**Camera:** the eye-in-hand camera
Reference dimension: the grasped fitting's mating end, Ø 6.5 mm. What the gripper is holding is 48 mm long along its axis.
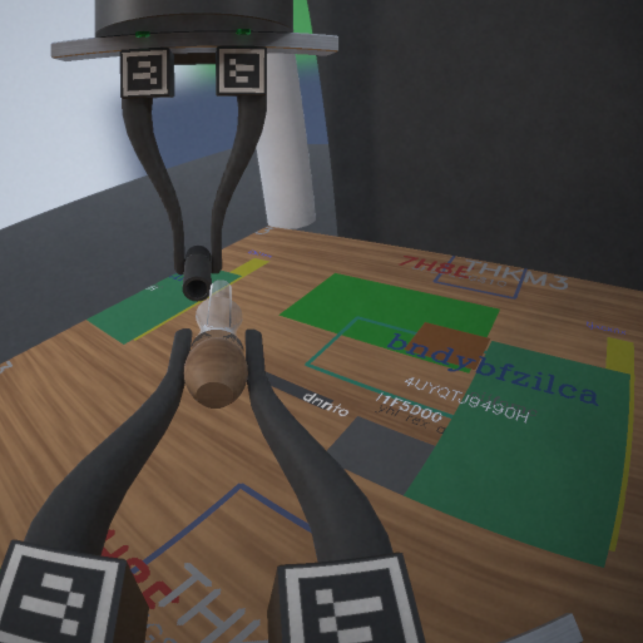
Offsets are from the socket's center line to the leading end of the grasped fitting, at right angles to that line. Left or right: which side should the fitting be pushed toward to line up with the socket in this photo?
left
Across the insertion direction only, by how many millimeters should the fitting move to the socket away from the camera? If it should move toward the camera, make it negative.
+9.2 mm
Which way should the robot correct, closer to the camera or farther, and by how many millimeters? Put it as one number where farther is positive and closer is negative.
+9.2 mm
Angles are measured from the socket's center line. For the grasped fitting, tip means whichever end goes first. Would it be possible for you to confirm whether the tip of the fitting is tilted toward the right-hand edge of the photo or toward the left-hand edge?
It is tilted toward the right-hand edge.
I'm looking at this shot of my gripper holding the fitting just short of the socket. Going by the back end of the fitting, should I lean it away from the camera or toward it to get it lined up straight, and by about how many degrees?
Away from the camera, 2°
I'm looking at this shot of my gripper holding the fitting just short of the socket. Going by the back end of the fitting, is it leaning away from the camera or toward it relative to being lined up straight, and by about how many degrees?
Toward the camera, 2°
